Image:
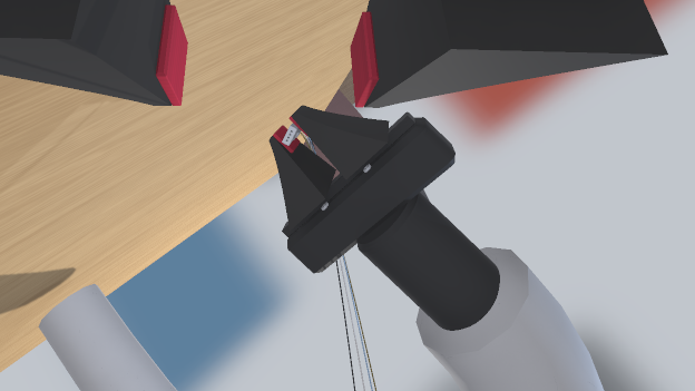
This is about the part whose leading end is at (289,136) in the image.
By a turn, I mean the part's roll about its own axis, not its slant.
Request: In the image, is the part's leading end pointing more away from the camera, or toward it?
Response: toward

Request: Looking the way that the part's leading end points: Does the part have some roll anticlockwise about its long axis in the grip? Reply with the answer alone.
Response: no

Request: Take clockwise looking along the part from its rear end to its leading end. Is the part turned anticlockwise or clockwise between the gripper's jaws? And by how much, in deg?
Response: clockwise, 16°

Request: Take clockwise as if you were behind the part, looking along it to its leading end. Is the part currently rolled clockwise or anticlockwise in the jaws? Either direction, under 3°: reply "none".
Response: clockwise

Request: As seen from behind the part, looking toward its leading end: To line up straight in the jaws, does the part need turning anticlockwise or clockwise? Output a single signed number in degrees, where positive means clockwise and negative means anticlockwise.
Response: -16
